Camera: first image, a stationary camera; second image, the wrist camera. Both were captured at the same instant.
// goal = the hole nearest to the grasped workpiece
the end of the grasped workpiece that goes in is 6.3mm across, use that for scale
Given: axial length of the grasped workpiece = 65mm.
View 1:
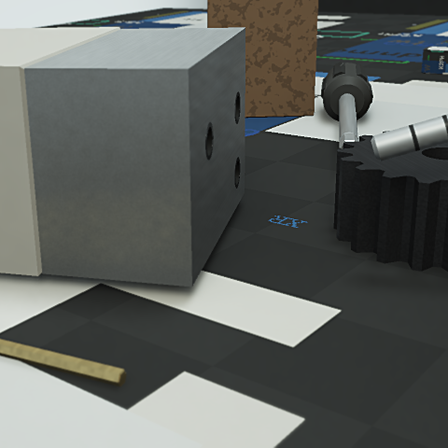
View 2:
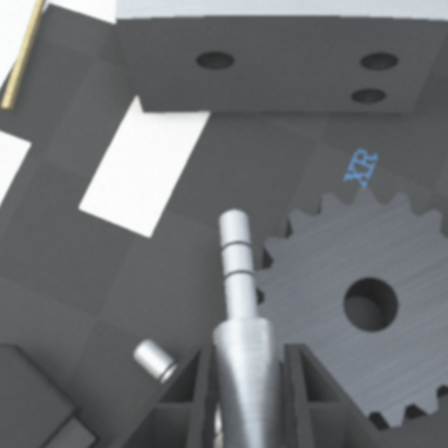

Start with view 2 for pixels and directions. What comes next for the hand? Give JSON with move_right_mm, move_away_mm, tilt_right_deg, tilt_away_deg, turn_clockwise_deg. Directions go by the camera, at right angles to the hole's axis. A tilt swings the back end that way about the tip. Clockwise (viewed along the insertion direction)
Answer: {"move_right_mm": -4.3, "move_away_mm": -1.7, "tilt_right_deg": -4, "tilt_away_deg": 18, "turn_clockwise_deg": 0}
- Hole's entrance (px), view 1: [209, 141]
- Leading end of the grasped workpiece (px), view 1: [373, 149]
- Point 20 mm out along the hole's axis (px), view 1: [291, 143]
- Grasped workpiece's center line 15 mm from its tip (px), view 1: [438, 130]
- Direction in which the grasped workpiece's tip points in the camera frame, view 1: [-0.91, 0.26, 0.32]
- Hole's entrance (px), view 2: [215, 60]
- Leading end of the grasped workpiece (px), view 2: [233, 215]
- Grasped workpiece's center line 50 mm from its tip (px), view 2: [253, 421]
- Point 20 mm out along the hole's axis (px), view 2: [214, 136]
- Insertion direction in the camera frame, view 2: [-0.01, -0.99, 0.12]
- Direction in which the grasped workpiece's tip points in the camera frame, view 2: [-0.09, -0.90, 0.42]
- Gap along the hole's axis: 39.0 mm
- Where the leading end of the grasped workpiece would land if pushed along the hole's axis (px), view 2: [233, 63]
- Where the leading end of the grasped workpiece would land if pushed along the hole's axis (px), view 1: [212, 144]
